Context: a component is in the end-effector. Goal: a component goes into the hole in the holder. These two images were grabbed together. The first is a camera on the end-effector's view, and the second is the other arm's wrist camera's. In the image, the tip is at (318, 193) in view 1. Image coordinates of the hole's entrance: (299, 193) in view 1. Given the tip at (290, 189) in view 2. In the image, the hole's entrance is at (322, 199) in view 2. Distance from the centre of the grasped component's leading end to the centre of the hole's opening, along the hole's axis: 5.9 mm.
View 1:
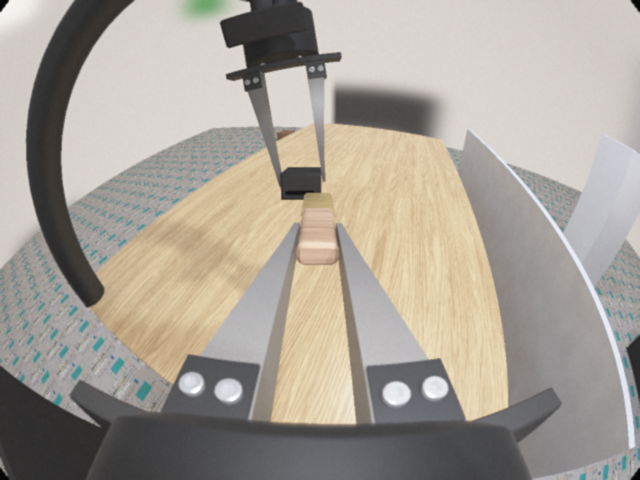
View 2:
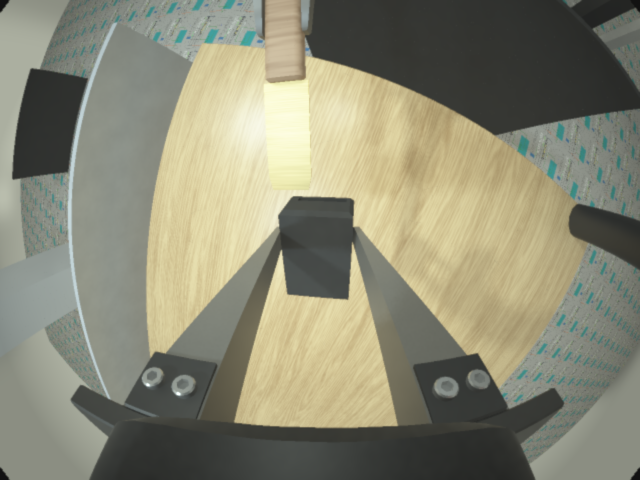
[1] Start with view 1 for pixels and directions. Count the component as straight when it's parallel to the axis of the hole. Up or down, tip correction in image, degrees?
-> Down 2°
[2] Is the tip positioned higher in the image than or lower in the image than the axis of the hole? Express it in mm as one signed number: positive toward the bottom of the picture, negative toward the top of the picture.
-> -1.0
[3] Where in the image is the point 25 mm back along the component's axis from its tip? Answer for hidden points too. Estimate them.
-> (318, 200)
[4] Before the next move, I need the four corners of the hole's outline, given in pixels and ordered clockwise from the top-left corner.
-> (284, 190), (313, 190), (313, 195), (285, 195)
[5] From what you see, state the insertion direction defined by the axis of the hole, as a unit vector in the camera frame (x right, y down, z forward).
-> [0.00, -0.40, 0.92]
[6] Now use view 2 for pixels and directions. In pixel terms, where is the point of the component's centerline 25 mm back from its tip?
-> (288, 146)
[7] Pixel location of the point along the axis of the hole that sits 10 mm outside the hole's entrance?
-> (322, 183)
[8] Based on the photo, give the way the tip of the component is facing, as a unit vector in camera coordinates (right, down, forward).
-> [0.02, 0.89, 0.46]
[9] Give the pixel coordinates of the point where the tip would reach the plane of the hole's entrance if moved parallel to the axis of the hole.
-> (291, 199)
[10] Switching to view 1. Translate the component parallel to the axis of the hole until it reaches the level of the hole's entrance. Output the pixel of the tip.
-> (318, 192)
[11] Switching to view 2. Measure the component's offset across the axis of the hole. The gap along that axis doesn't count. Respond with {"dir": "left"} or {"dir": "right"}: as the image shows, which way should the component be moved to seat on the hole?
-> {"dir": "right"}
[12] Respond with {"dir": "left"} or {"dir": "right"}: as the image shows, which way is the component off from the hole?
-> {"dir": "left"}
